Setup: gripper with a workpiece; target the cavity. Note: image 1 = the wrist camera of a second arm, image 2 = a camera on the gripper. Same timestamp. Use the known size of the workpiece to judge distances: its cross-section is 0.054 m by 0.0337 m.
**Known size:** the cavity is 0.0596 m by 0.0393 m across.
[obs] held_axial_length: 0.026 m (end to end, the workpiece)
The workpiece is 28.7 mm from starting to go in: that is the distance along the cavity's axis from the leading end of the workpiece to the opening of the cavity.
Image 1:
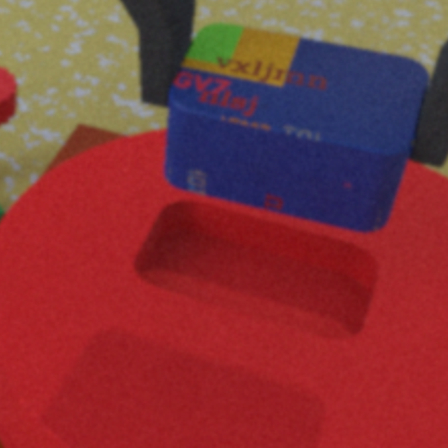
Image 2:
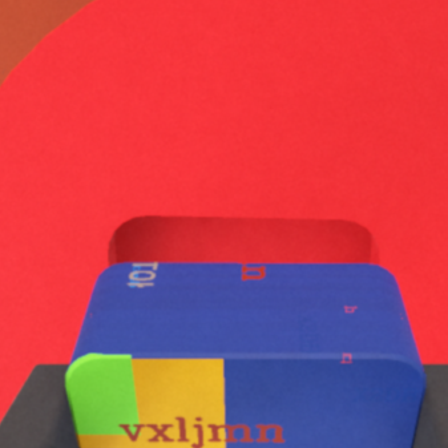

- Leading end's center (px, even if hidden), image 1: (282, 164)
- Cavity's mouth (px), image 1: (256, 264)
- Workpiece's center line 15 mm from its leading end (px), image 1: (291, 119)
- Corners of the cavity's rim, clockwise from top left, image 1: (169, 193), (384, 251), (359, 347), (124, 277)
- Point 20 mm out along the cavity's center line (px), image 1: (270, 204)
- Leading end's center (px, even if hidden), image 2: (246, 339)
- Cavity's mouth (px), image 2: (243, 302)
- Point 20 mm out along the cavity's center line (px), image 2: (243, 342)
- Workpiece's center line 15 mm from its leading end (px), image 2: (245, 392)
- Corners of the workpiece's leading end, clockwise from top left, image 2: (93, 263), (399, 264), (377, 404), (115, 403)
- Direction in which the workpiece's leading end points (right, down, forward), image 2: [0.00, -0.63, 0.78]
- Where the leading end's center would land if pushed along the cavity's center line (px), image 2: (244, 281)
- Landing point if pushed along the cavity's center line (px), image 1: (262, 253)
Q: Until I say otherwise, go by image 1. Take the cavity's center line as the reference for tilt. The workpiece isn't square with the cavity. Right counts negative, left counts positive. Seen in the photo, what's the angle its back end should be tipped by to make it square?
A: -1.6°
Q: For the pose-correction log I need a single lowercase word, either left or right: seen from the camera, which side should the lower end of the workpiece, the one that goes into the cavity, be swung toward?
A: left
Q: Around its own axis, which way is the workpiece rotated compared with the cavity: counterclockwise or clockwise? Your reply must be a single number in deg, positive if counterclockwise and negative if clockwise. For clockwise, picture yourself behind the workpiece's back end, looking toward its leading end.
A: 1.4
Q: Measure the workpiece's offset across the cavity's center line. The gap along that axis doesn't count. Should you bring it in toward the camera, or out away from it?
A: In toward the camera
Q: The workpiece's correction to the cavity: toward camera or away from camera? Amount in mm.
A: Toward camera, 5 mm.
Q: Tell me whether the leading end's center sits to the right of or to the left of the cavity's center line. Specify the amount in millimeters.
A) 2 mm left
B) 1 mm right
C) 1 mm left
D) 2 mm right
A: B
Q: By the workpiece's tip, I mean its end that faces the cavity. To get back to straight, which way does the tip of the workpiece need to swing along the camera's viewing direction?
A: Toward the camera
